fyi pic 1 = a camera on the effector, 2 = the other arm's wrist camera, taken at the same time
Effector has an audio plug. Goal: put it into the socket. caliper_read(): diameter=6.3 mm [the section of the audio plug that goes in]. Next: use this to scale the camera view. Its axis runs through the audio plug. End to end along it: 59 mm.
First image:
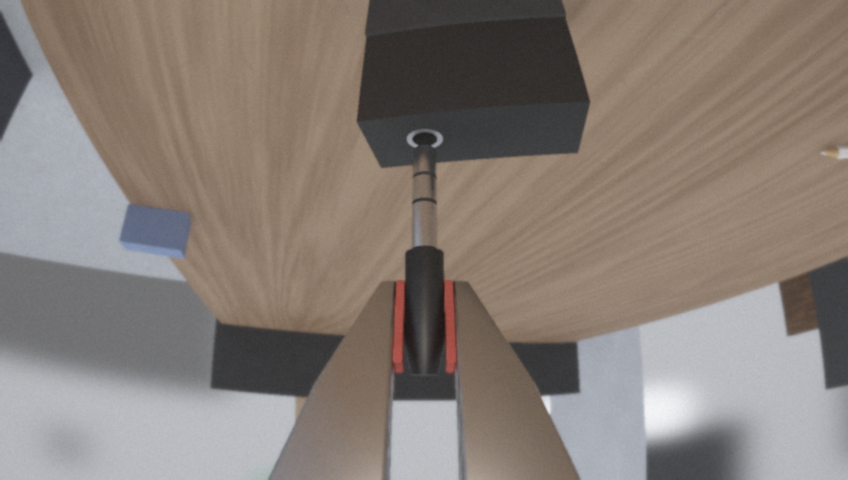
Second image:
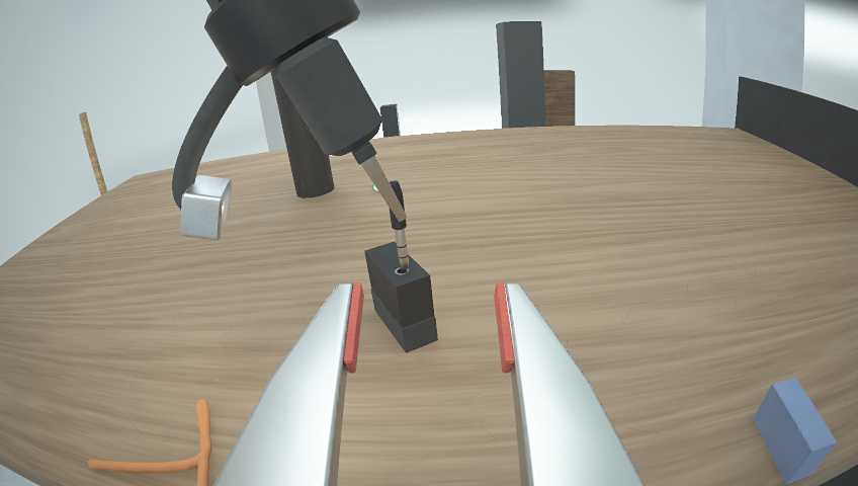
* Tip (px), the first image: [424, 148]
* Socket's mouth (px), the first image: [424, 139]
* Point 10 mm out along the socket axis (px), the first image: [424, 171]
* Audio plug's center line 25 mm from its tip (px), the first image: [424, 234]
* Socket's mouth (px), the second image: [401, 270]
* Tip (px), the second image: [404, 268]
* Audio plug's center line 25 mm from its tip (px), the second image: [400, 233]
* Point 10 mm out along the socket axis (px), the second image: [400, 257]
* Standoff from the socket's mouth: 1.6 mm
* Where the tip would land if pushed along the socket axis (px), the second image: [405, 270]
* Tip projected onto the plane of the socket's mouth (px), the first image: [424, 143]

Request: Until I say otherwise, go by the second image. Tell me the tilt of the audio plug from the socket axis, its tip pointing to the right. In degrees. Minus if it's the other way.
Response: 0

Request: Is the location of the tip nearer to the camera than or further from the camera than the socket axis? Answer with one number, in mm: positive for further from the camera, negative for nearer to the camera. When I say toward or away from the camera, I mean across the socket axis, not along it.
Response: 0.3

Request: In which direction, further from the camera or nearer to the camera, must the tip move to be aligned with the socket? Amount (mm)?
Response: 0.3 mm nearer
